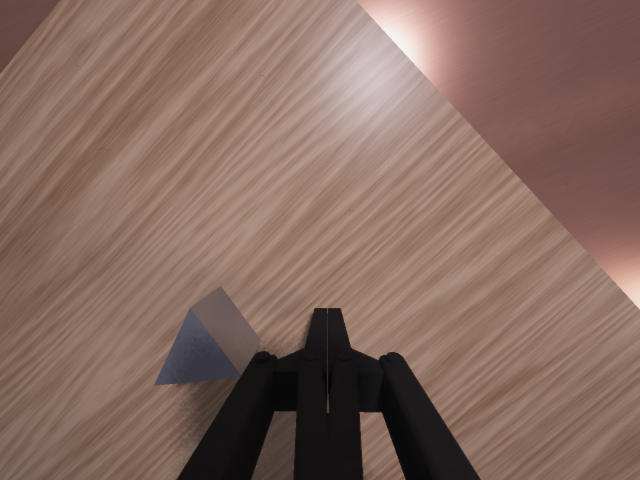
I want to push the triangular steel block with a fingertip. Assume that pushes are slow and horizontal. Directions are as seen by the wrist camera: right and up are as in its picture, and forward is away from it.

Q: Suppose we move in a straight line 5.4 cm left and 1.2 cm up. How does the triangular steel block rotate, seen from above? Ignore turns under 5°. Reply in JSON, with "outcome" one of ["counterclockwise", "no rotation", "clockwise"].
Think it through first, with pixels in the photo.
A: The push goes from (327, 321) to (213, 295).
In the photo, it goes mostly left.
The center of mass is at (211, 339). Projected to the push's height, it's at (216, 333).
The push's line passes above the center of mass.
Pushing left, above the center of mass, turns it counterclockwise.
Answer: {"outcome": "counterclockwise"}

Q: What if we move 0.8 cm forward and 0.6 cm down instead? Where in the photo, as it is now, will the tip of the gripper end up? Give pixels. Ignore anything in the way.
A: (327, 328)

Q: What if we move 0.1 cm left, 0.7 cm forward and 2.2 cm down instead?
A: (325, 361)

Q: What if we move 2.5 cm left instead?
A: (275, 321)

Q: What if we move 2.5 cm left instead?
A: (274, 321)
